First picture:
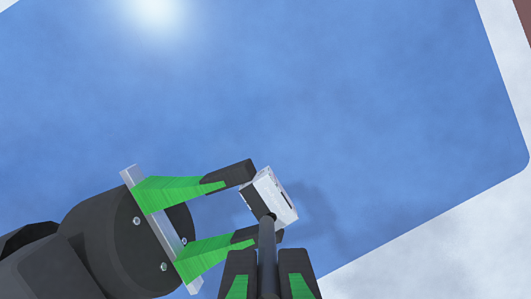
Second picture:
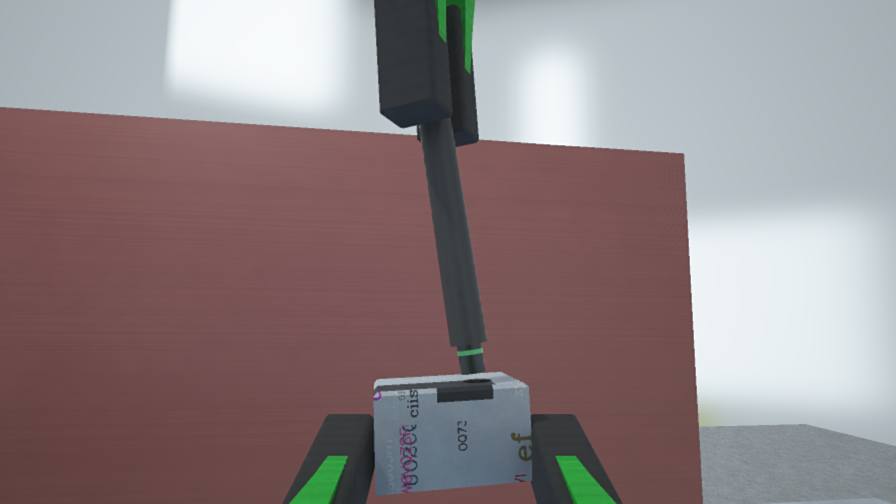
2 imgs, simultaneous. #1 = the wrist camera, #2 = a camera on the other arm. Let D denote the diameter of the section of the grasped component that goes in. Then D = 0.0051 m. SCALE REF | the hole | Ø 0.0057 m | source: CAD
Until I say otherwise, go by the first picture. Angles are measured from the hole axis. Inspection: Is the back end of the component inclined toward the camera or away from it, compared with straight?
The back end is inclined 6° toward the camera.
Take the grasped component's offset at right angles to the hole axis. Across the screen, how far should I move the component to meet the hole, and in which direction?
2.4 mm to the right
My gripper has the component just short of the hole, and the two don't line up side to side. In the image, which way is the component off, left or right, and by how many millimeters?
Left, 2.4 mm
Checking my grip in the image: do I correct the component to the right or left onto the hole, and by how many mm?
Right, 2.4 mm
